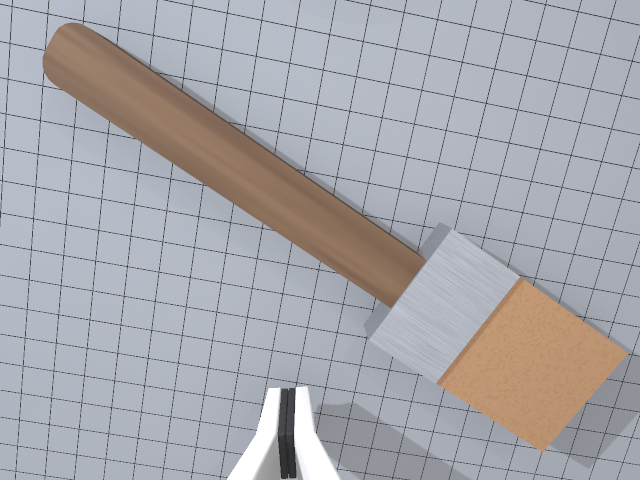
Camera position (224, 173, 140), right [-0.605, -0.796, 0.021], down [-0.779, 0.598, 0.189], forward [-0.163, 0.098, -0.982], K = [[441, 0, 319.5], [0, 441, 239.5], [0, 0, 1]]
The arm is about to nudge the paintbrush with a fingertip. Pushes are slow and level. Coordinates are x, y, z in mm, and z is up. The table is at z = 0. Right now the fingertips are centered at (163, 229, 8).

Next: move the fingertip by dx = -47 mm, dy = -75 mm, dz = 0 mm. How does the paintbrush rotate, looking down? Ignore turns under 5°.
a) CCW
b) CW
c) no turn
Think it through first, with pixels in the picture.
The push goes from (289, 408) to (557, 383).
In the picture, it goes mostly right.
The center of mass is at (388, 268).
The push's line passes below the center of mass.
Pushing right, below the center of mass, turns it counterclockwise.
Answer: a

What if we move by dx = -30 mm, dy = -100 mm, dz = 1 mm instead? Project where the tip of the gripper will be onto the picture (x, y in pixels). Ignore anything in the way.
(597, 301)
